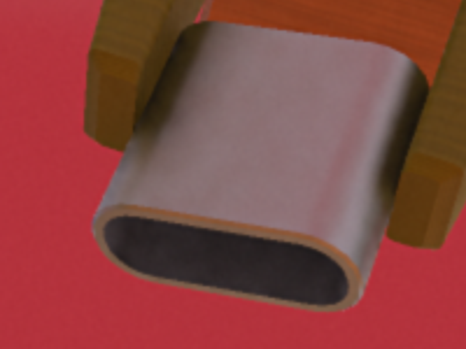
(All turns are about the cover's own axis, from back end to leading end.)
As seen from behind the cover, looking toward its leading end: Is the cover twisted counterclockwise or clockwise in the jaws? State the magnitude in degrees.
clockwise, 14.8 degrees
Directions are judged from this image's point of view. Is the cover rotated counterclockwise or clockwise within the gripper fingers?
counterclockwise
